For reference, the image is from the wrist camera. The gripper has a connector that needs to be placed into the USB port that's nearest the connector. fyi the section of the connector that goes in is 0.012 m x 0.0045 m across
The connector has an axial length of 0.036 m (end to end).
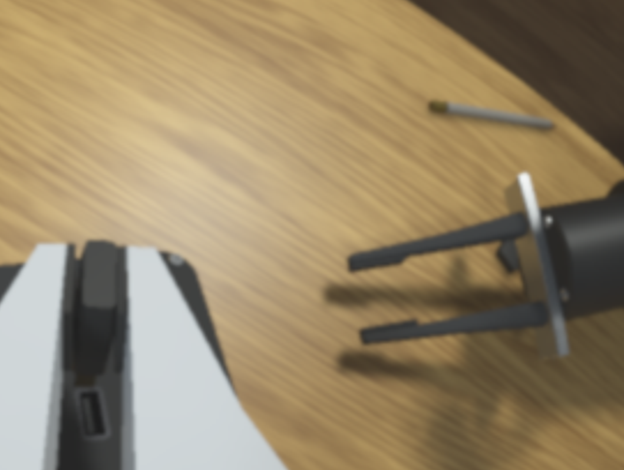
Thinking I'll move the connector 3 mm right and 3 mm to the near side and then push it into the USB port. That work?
Not yet. Tilt the connector's tail end 2° left and 4° to the far side, pivoting on its tip. Turn it 11° counterclockwise, as seen from its tail end. Then make that move, and push it straight in.
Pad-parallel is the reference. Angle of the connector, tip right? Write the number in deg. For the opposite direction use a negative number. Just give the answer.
-4
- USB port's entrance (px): (92, 413)
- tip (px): (85, 364)
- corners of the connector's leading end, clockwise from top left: (76, 340), (96, 341), (94, 389), (73, 387)
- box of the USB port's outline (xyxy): [78, 390, 106, 437]
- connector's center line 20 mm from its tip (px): (92, 318)
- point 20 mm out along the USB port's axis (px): (97, 372)
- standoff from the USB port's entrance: 18 mm
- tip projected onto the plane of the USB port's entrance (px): (82, 401)
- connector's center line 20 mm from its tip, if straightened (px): (89, 312)
